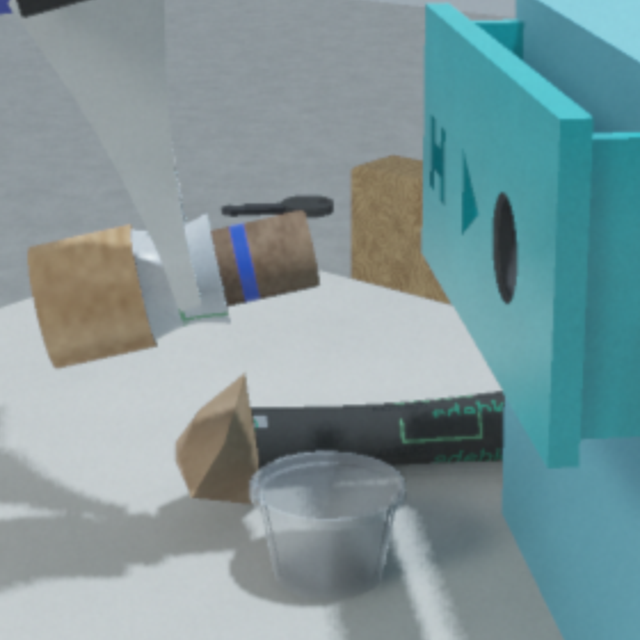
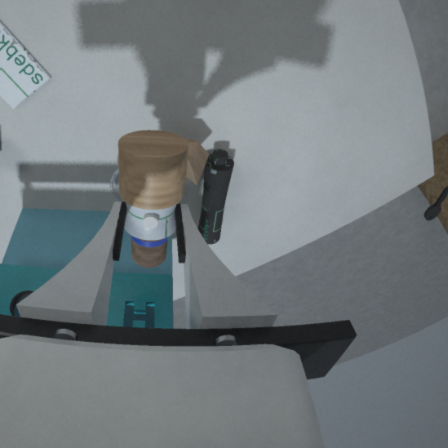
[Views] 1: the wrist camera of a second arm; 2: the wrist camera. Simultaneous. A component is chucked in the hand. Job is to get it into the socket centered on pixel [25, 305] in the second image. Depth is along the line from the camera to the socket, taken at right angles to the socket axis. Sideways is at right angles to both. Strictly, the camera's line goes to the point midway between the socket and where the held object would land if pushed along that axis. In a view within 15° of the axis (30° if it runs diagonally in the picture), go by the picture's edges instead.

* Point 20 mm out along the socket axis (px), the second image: (13, 286)
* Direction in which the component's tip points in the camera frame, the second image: [-0.02, 0.81, 0.59]
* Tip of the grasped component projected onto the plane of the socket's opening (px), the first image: (432, 243)
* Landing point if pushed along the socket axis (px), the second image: (147, 283)
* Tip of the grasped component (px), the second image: (148, 255)
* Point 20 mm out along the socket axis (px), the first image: (382, 253)
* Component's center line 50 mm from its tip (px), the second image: (152, 156)

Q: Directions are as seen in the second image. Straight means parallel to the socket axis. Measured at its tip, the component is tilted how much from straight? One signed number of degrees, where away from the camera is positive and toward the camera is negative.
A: -10°

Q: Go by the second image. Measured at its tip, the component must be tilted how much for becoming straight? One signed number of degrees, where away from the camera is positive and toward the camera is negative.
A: +10°
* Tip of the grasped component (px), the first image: (312, 248)
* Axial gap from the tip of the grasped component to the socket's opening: 24.7 mm
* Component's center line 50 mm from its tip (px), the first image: (70, 301)
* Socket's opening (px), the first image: (504, 248)
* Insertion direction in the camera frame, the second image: [-0.01, 0.68, 0.73]
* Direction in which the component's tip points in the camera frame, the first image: [0.98, -0.22, 0.02]

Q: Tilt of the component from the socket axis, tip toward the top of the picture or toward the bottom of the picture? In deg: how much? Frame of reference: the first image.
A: Up, 10°

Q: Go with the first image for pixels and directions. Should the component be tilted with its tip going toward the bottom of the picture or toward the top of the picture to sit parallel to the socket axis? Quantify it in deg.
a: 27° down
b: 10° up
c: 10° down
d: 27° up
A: c

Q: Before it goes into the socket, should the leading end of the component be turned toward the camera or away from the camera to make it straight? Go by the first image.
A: away

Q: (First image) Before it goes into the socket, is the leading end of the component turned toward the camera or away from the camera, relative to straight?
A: toward

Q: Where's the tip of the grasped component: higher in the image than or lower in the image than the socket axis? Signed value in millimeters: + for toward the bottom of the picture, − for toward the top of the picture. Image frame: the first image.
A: -1.4
